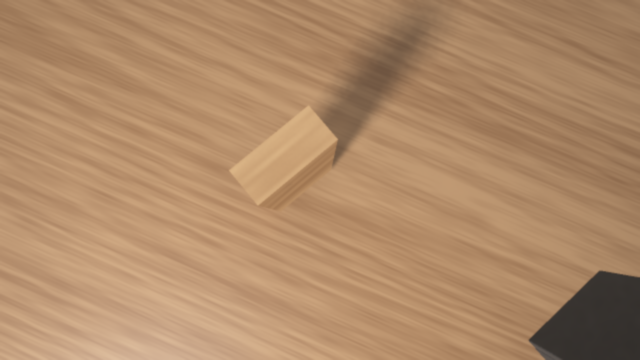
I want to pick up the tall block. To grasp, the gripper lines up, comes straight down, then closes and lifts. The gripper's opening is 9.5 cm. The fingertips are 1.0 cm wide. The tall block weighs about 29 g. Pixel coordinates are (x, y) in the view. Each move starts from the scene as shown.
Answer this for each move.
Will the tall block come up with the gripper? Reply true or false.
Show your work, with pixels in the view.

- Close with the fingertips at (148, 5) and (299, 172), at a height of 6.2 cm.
Way in: a finger hits the tall block at (308, 157).
Answer: false

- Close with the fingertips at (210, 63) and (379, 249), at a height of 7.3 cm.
Way in: clear.
The fingers overlap it by 1.1 cm from their tips.
Width at the pads: 1.5 cm
Once gripped, the pads press on it head-on.
Weight: about 29 g
Center of mass: (291, 169), 0.3 cm horizontally from the middle of where it's gripped
The pads can hold that.
Answer: true
